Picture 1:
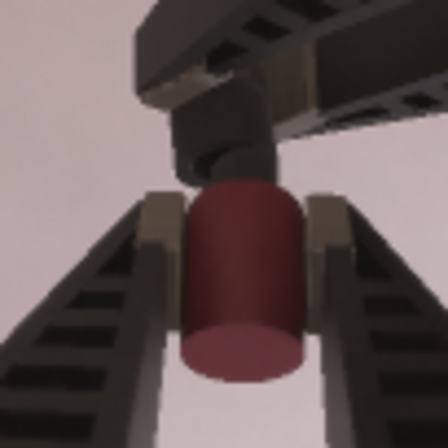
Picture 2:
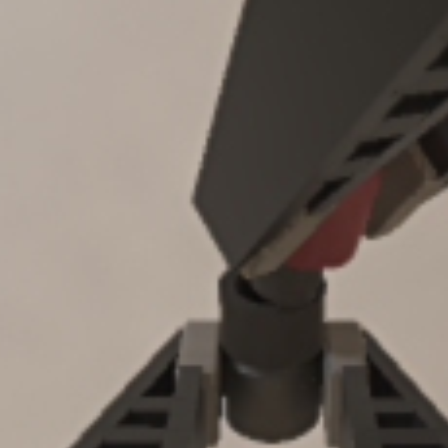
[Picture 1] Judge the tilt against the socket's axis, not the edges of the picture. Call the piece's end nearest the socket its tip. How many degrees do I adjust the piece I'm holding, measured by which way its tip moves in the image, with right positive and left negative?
-7°
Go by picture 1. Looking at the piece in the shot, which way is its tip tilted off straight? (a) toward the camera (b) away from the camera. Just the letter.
b
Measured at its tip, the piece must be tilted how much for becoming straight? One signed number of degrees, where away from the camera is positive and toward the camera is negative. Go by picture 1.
-11°
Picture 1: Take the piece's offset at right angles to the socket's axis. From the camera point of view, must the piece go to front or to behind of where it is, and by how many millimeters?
To behind, 5.0 mm
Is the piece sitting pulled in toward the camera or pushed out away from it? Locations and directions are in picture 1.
Pulled in toward the camera, 5.0 mm.
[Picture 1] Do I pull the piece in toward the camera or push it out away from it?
Push it out away from the camera, 5.0 mm.
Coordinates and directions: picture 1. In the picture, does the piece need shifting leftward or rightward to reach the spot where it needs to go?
It needs shifting leftward.
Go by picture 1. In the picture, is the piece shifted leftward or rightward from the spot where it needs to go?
It's shifted rightward.
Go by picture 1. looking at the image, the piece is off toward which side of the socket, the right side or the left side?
the right side
